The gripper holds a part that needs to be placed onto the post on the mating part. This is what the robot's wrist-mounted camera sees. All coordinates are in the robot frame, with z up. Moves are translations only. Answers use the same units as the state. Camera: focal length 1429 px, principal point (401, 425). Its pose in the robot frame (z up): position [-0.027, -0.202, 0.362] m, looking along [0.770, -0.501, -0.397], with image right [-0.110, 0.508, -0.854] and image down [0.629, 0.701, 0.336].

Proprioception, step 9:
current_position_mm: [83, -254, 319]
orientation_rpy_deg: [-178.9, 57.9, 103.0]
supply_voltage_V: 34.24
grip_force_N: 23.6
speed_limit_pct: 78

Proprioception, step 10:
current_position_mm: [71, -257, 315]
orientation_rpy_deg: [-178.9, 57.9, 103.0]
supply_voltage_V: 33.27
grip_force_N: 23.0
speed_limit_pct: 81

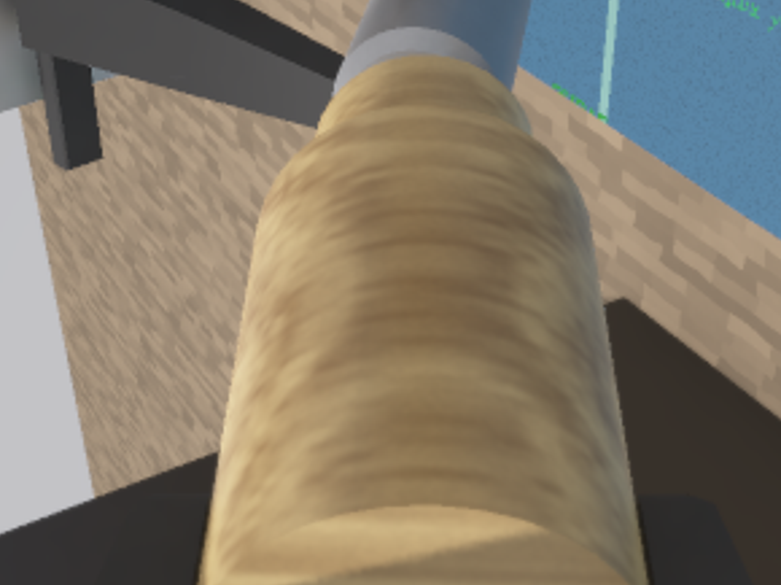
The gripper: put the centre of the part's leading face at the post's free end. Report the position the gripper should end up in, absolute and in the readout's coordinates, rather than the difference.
[73, -265, 311]

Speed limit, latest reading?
81%
